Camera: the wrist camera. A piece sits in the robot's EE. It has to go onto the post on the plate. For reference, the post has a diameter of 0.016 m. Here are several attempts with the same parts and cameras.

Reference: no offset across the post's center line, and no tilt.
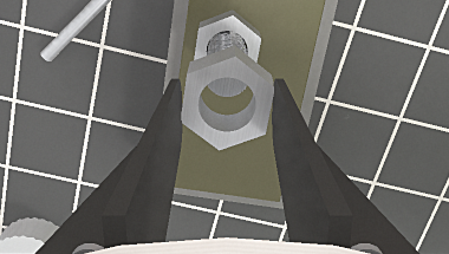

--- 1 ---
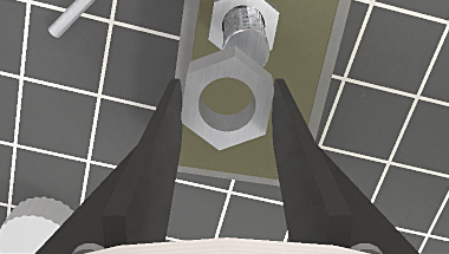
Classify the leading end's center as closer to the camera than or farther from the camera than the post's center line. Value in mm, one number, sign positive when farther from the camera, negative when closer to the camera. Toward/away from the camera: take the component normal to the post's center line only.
+8.7
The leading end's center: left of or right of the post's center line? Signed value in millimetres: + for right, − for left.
-6.7
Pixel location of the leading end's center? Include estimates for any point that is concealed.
(227, 90)
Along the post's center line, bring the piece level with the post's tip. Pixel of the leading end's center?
(227, 78)
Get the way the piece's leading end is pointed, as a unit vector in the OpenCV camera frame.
[0.00, -0.36, 0.93]

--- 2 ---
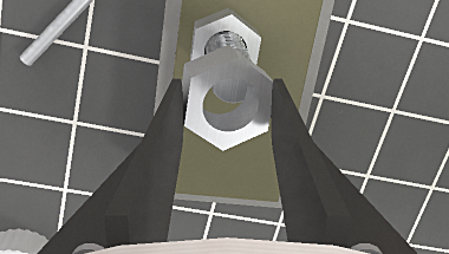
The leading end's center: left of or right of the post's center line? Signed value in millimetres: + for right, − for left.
-4.6
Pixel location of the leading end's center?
(221, 89)
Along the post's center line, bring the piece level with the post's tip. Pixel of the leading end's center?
(220, 83)
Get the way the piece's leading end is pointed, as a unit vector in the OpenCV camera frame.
[-0.21, -0.39, 0.89]

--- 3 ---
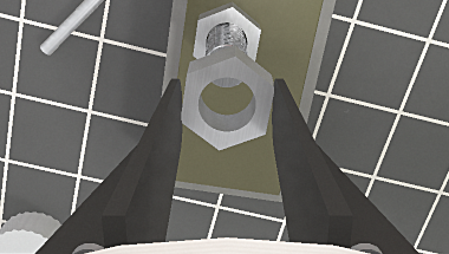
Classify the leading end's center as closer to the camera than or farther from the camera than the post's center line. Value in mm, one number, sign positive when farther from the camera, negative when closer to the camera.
+3.1
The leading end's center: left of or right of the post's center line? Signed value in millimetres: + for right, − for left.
+0.2
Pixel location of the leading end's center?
(227, 90)
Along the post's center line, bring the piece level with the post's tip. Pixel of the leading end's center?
(227, 75)
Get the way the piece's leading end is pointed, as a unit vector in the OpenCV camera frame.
[0.00, -0.36, 0.93]

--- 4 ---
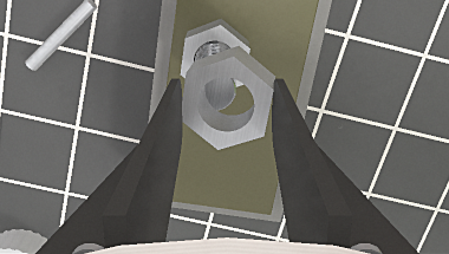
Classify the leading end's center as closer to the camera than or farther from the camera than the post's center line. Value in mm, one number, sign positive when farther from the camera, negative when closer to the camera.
-2.3
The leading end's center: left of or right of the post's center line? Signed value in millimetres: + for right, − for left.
+6.0
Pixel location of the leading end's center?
(231, 90)
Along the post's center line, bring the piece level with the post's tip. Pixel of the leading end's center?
(231, 83)
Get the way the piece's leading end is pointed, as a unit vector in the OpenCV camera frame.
[0.13, -0.36, 0.93]

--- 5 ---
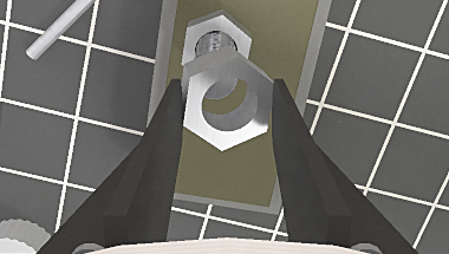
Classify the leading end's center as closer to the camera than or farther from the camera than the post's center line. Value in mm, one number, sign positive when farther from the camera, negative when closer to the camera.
+1.0
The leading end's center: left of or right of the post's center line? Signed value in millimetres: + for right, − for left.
+2.5
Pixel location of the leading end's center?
(221, 89)
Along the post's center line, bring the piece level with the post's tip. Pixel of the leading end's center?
(221, 81)
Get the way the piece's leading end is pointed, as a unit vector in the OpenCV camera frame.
[-0.20, -0.38, 0.90]

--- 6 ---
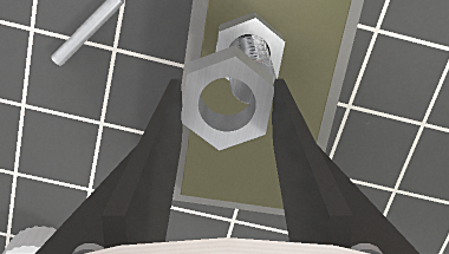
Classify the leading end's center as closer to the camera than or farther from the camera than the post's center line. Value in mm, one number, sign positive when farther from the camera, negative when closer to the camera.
+0.1
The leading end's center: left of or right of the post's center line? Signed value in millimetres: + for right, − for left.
-8.5
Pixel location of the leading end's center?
(227, 90)
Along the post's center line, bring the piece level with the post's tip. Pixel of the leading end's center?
(227, 85)
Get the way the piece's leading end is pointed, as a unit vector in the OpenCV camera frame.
[0.00, -0.36, 0.93]

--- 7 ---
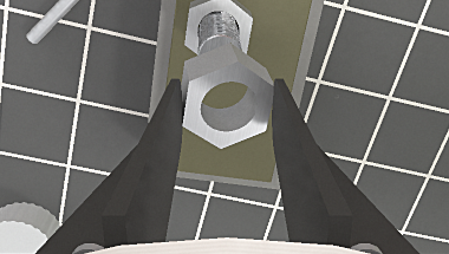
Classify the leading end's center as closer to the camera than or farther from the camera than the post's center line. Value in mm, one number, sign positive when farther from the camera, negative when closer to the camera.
+4.3
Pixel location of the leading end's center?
(221, 85)
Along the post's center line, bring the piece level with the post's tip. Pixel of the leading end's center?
(220, 69)
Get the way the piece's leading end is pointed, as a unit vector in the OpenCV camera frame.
[-0.16, -0.52, 0.84]
